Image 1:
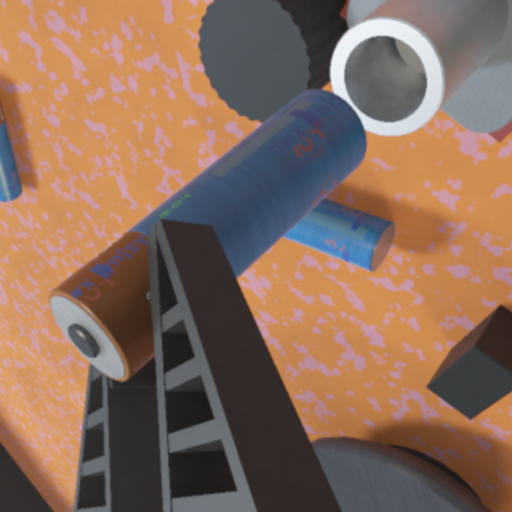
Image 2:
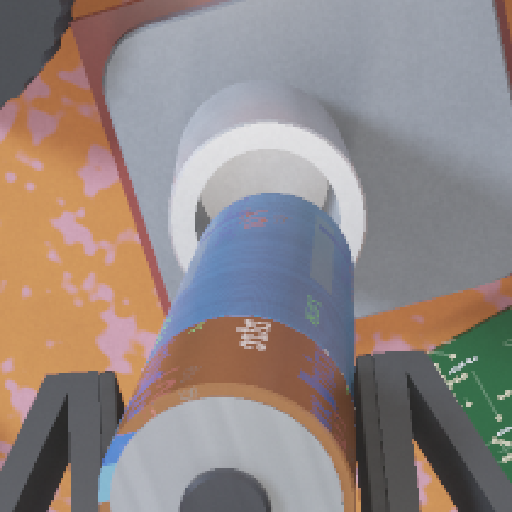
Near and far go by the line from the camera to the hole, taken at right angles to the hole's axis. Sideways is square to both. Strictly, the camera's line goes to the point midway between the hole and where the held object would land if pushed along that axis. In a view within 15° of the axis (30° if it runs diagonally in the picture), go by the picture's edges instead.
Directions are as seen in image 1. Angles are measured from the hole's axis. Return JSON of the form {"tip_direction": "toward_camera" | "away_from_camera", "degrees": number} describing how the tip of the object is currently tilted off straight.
{"tip_direction": "toward_camera", "degrees": 4.6}
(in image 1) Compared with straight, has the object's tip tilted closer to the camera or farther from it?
Closer to the camera.
